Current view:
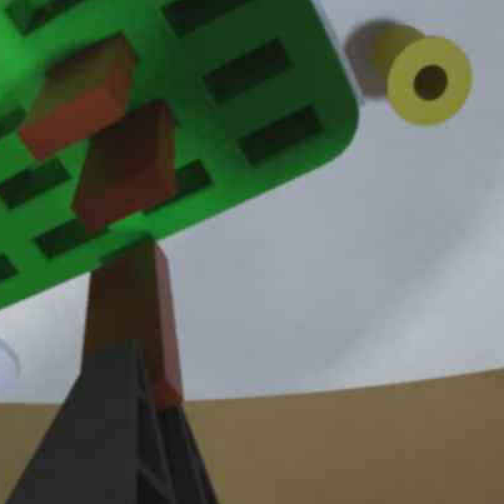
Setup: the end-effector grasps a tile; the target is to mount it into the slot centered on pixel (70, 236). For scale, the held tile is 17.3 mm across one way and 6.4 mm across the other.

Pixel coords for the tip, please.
(128, 264)
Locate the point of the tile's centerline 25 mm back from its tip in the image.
(129, 327)
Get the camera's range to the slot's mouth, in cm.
14.5 cm
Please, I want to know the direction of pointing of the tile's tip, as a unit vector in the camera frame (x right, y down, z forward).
[0.02, -0.40, 0.92]
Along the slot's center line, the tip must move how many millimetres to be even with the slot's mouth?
4.8 mm
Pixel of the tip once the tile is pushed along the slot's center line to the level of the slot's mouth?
(130, 252)
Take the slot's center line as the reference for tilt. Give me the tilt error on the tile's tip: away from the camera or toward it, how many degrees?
Away from the camera, 7.8°
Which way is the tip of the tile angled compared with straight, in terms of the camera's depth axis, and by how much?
Away from the camera, 7.8°
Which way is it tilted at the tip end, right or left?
left
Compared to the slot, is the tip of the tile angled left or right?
Left.
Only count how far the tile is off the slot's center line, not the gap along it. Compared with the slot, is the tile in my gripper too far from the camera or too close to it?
It's too far from the camera.
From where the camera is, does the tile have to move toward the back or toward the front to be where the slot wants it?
front
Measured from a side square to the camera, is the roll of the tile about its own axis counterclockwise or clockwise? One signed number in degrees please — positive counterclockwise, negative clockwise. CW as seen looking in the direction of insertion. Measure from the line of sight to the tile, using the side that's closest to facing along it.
+30.9
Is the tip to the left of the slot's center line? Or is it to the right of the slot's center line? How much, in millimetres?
right, 14.8 mm
